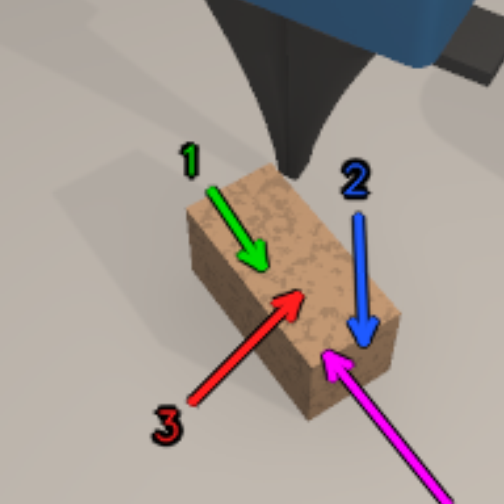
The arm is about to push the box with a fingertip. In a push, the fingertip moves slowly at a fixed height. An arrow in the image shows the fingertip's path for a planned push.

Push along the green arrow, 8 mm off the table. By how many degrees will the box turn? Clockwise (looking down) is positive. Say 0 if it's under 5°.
0
